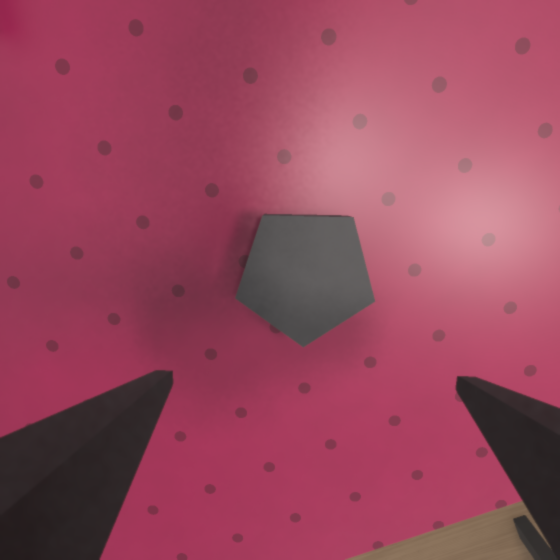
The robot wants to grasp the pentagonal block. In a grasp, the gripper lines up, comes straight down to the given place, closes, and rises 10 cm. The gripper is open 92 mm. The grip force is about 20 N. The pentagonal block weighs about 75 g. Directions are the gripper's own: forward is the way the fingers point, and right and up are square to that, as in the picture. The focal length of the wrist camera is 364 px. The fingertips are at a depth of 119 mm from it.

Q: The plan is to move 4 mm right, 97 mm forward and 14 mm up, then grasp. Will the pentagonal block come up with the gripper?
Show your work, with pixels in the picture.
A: Open fingertips: (229, 274) and (389, 276)
Their height above the table: 12 mm
Way in: clear.
The fingers overlap it by 9 mm from their tips.
Width at the pads: 72 mm
Once gripped, the pads press on it about 20° from head-on.
Weight: about 75 g
Center of mass: (304, 273), 1 mm horizontally from the middle of where it's gripped
The pads can hold that.
Answer: Yes

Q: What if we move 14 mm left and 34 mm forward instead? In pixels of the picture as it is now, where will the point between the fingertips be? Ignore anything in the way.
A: (273, 338)

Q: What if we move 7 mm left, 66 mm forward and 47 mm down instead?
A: (289, 400)

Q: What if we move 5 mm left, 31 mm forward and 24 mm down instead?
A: (295, 396)

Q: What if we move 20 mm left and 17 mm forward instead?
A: (255, 356)

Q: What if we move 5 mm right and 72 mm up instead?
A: (339, 146)

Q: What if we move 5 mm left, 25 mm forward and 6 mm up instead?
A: (296, 332)

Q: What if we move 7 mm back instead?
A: (315, 391)

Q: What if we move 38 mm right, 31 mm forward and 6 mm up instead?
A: (403, 330)
